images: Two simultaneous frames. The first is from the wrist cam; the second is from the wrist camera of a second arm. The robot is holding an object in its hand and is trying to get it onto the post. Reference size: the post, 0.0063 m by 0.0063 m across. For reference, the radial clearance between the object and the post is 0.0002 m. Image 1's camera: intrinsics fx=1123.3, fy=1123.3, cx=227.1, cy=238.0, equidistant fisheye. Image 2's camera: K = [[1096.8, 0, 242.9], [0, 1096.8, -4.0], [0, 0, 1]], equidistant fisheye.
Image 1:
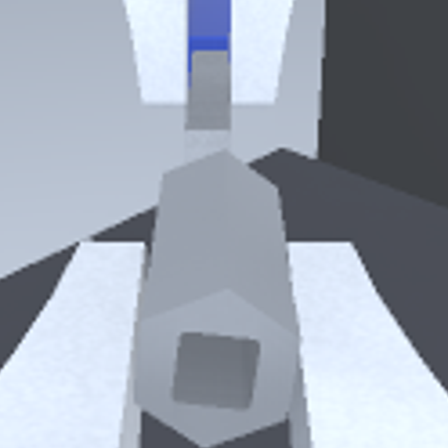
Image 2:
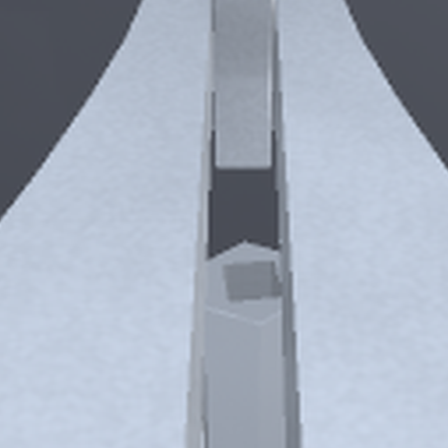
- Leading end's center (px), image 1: (215, 210)
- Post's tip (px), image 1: (207, 153)
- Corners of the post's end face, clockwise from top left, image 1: (183, 130), (231, 130), (231, 176), (184, 176)
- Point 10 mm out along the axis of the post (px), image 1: (207, 175)
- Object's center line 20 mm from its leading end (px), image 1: (215, 279)
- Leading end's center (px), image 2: (252, 280)
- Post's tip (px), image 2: (243, 149)
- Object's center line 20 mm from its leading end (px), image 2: (251, 380)
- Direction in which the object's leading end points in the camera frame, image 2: [0.00, -0.86, -0.50]
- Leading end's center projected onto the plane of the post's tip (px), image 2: (252, 146)
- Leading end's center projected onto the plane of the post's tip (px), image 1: (216, 157)

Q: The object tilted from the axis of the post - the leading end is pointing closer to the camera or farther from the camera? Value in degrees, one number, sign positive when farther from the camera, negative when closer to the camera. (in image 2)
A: 0

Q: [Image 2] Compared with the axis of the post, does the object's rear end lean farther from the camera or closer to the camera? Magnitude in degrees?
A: 0°

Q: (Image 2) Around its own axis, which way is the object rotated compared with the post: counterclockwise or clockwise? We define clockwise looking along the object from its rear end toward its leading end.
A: Clockwise

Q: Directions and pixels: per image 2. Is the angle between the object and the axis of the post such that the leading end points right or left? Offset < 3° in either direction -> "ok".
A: ok

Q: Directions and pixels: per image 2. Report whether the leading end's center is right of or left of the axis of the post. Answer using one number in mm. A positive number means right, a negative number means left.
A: 1.1

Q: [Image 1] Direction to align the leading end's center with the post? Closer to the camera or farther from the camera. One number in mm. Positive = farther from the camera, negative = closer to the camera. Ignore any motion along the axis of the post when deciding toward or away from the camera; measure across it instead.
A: -0.6

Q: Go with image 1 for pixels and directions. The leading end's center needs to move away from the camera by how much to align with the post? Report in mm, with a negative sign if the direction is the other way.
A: -0.6
